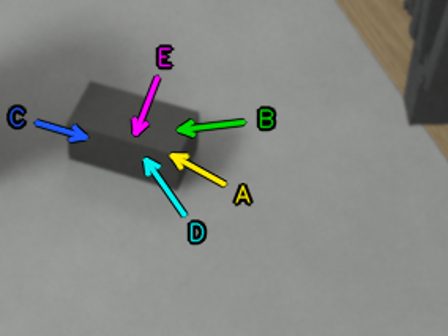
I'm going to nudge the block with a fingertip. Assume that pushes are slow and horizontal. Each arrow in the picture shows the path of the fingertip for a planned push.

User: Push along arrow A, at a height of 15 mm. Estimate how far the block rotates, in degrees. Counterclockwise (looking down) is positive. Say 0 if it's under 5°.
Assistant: 0
